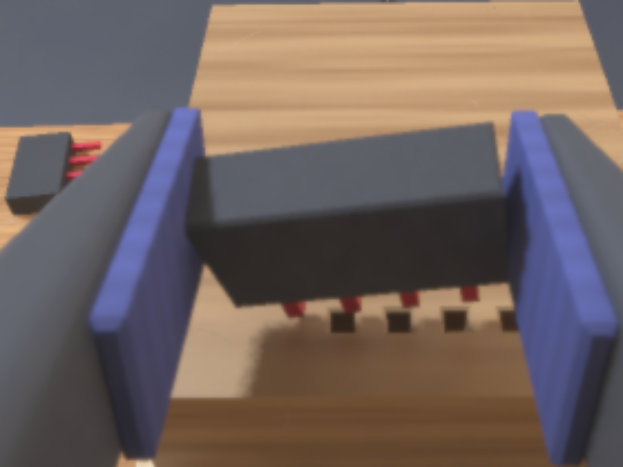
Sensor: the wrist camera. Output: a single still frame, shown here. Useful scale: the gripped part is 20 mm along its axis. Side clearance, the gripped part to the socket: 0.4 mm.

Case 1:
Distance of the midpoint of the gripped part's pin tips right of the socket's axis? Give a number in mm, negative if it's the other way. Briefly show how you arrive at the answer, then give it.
Leading end at (382, 302), socket at (427, 319)
Gap along the axis ≈ 2.6 mm
Pushed straight in, it lands at (381, 318)
Its miss has a component of 46.1 px left
Scale that way ≈ 11.22 px/mm
Offset = 46.1 / 11.22 = 4.1 mm
=> -4.1

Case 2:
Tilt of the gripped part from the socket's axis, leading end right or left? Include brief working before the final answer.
Leading end at (382, 302)
10 mm back along its center line: (362, 245)
If it were straight, that would be at (383, 228)
The difference has a component of 19.2 px left
At about 12.92 px/mm, that's 19.2 / 12.92 = 1.5 mm
Its upper end leans asin(1.5 / 10) = 9° that way, so its leading end points right
=> Right

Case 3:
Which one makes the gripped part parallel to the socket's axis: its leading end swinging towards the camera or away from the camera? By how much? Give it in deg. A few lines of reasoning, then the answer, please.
Leading end at (382, 302)
10 mm back along its center line: (362, 245)
If it were straight, that would be at (383, 228)
The difference has a component of 16.3 px towards the camera
At about 10.07 px/mm, that's 16.3 / 10.07 = 1.6 mm
Its upper end leans asin(1.6 / 10) = 9° that way, so its leading end points away from the camera
=> 9° towards

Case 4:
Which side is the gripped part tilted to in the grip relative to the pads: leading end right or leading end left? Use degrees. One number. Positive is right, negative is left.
11

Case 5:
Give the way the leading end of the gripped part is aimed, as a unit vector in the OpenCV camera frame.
[0.18, 0.57, 0.80]
